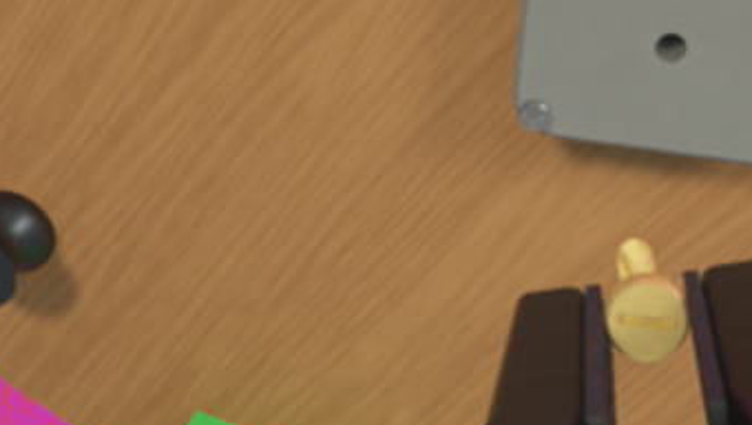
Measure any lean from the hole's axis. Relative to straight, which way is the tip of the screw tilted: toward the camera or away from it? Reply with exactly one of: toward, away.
away
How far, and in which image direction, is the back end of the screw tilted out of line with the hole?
3.2° to the right
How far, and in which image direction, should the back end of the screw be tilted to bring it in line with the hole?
3.2° to the left
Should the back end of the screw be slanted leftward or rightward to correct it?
It should be slanted leftward.
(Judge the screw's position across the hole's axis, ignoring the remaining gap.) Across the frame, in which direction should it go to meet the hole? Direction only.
right
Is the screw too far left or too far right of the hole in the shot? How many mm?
Left, 5 mm
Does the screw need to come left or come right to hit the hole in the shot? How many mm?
Right, 5 mm
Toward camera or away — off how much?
1 mm away from the camera.
